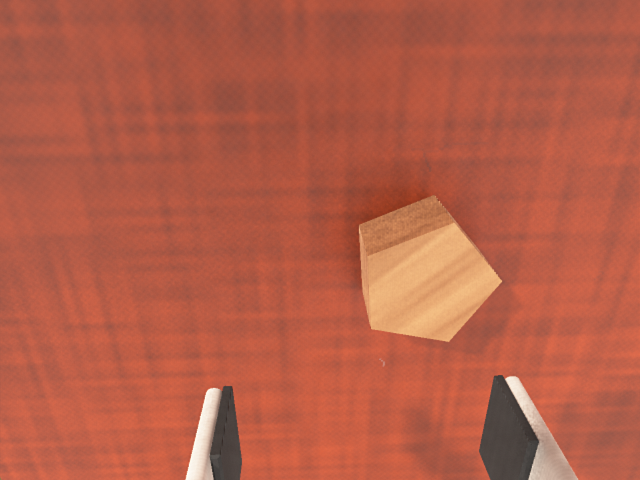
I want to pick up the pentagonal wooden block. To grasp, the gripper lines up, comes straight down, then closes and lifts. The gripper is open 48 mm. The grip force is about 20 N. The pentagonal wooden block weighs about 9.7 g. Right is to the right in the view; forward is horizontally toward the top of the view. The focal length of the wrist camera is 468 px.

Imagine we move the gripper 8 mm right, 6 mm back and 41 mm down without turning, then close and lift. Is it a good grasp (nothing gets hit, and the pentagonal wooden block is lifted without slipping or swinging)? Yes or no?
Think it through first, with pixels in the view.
Open fingertips: (286, 322) and (458, 315)
Their height above the table: 14 mm
Way in: a finger hits the pentagonal wooden block at (463, 323).
Answer: No

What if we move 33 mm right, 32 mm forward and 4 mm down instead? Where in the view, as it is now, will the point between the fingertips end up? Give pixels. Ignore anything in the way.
(558, 263)

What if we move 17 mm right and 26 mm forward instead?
(468, 304)

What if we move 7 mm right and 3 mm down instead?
(393, 407)

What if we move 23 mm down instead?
(350, 341)
